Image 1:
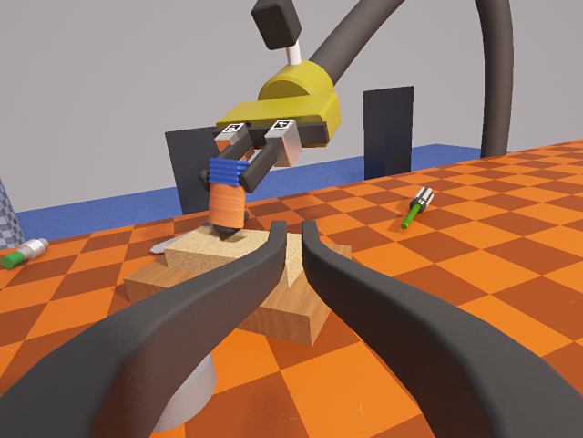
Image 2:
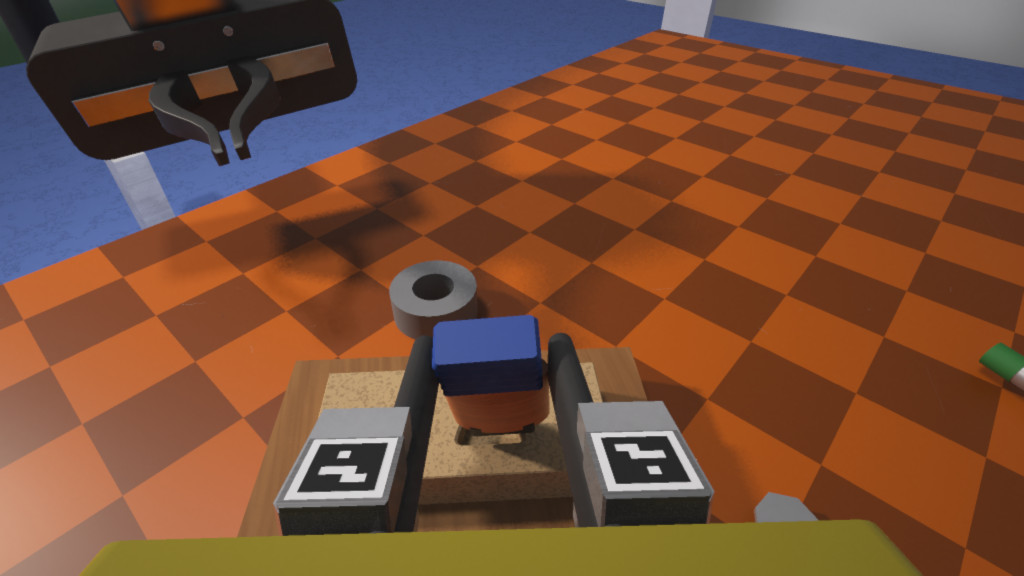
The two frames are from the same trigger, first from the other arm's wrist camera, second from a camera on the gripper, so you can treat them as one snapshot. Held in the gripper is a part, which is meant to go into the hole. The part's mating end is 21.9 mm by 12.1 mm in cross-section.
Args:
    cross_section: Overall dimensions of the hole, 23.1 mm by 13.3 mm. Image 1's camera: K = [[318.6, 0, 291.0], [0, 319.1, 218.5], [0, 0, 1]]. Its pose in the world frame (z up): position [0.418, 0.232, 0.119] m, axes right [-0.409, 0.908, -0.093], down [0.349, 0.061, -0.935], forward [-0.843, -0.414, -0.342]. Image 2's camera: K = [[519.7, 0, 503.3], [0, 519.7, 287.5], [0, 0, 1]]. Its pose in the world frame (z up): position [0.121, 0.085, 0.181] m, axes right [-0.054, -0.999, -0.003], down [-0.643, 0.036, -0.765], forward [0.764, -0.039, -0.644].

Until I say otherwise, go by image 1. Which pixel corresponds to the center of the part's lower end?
x=224, y=235
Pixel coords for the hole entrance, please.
x=230, y=237
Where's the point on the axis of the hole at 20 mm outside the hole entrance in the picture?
x=226, y=214
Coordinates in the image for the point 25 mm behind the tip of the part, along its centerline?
x=226, y=204
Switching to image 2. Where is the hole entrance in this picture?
x=489, y=426
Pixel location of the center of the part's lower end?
x=504, y=423
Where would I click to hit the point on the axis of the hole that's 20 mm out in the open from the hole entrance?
x=488, y=390
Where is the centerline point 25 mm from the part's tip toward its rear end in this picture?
x=497, y=394
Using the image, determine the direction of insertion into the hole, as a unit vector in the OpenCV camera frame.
[0.00, 0.77, 0.64]
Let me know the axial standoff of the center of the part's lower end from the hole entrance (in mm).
1.6 mm
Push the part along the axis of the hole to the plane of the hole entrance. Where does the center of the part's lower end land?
x=504, y=426
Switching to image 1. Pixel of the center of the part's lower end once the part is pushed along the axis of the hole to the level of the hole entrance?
x=225, y=237
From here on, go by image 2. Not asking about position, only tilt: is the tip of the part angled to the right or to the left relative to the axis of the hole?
right
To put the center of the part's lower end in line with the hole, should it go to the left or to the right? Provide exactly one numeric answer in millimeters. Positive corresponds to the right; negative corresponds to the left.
-5.2
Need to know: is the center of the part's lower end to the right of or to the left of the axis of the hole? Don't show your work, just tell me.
right
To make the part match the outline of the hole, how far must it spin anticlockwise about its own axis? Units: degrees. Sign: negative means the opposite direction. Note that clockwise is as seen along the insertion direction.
+1
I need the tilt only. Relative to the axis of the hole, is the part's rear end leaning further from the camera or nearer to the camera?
nearer
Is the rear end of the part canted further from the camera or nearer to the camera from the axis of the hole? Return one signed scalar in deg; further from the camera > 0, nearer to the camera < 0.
-14
